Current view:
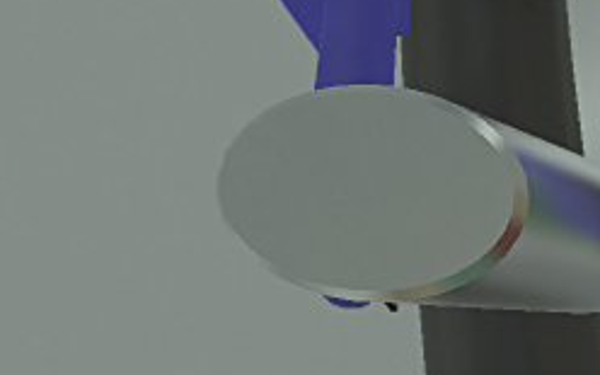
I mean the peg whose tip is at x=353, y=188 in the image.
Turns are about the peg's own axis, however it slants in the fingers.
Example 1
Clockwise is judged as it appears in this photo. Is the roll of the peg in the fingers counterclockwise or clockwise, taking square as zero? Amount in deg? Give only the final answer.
clockwise, 9.2°
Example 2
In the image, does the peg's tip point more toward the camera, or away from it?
toward
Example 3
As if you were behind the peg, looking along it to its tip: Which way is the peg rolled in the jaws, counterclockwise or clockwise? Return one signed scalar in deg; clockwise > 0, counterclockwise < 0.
-9.2
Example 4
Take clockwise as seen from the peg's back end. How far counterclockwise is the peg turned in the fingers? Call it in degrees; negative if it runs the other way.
9.2
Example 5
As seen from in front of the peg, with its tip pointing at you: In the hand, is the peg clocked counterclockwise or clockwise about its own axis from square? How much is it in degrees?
clockwise, 9.2°
